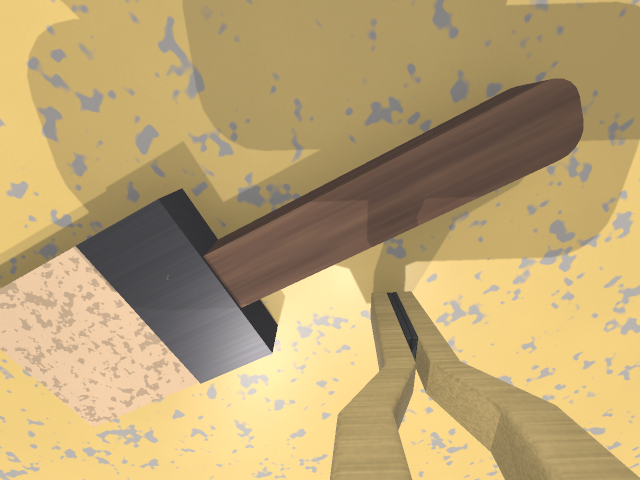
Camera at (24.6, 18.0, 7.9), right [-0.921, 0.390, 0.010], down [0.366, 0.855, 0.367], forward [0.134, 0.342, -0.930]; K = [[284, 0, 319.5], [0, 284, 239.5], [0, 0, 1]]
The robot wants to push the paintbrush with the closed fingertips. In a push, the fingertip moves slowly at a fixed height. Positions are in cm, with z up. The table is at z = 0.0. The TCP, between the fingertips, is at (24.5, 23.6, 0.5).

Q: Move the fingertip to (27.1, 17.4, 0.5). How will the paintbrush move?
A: It slides, and turns counterclockwise by about 35° (seen from above).

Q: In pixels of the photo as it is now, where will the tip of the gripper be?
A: (214, 143)

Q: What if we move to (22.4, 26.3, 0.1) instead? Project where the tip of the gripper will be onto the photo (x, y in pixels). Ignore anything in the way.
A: (469, 337)

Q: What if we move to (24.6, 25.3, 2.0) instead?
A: (417, 381)

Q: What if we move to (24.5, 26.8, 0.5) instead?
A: (420, 376)

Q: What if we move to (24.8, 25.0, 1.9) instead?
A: (408, 375)

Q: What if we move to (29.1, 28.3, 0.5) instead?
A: (314, 438)
